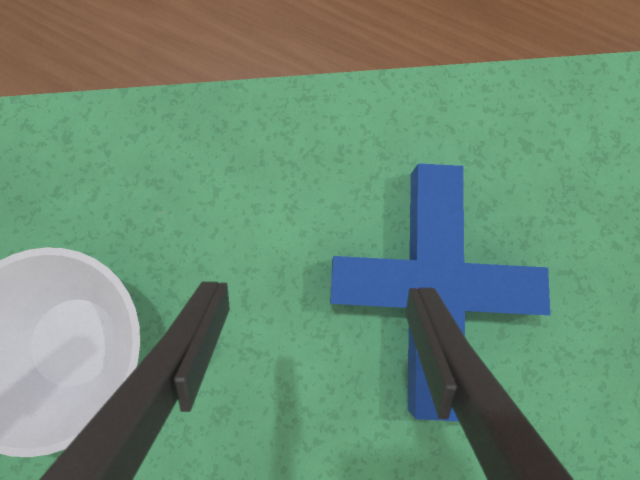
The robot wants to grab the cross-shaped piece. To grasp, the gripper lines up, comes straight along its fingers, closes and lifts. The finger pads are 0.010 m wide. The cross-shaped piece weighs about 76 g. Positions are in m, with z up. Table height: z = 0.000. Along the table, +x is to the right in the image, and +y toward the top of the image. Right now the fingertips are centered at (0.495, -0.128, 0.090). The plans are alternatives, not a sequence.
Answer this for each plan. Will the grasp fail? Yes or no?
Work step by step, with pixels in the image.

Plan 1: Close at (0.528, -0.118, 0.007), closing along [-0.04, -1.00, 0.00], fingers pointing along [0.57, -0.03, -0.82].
Open fingertips: (378, 335) and (380, 231)
Their height above the table: 0.007 m
Way in: clear.
The fingers overlap it by 0.015 m from their tips.
Width at the pads: 0.023 m
Once gripped, the pads press on it head-on.
Weight: about 76 g
Center of mass: (435, 286)
The pads can hold that.
Answer: No

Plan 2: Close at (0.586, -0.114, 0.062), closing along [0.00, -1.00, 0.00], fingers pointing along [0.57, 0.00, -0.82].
Open fingertips: (544, 195) and (559, 336)
Their height above the table: 0.062 m
Way in: clear.
Between the pads: nothing. They close 0.053 m short of it.
Answer: Yes

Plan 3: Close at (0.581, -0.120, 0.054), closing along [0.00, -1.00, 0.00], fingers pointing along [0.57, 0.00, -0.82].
Open fingertips: (521, 214) and (534, 349)
Their height above the table: 0.054 m
Way in: clear.
Between the pads: nothing. They close 0.042 m short of it.
Answer: Yes
